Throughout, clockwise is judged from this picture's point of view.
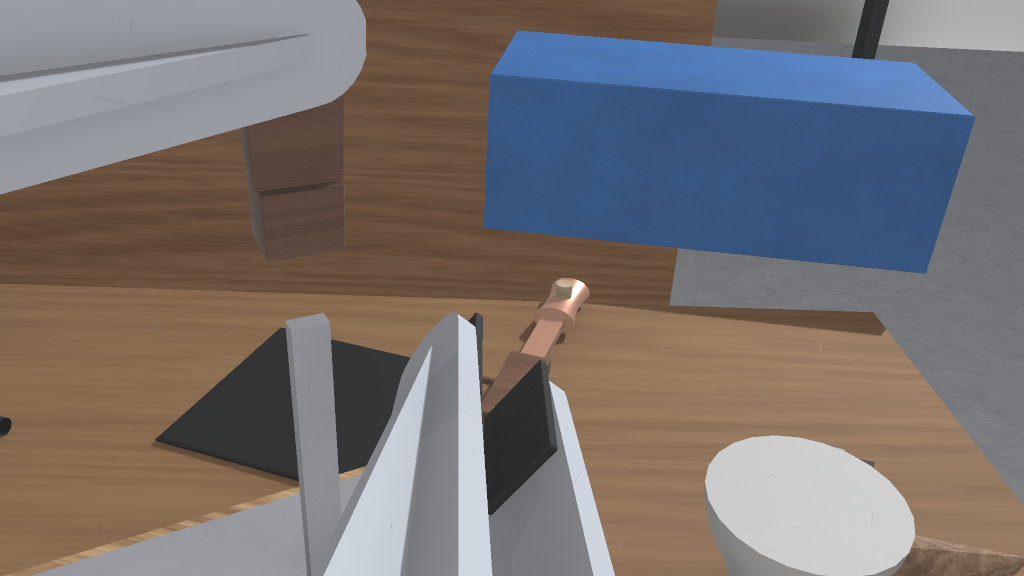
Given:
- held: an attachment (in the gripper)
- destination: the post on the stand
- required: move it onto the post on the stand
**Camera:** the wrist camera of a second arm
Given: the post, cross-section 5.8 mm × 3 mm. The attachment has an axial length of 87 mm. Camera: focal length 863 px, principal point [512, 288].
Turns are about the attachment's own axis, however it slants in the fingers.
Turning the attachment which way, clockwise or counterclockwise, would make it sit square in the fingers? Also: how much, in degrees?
Counterclockwise, 15.3°
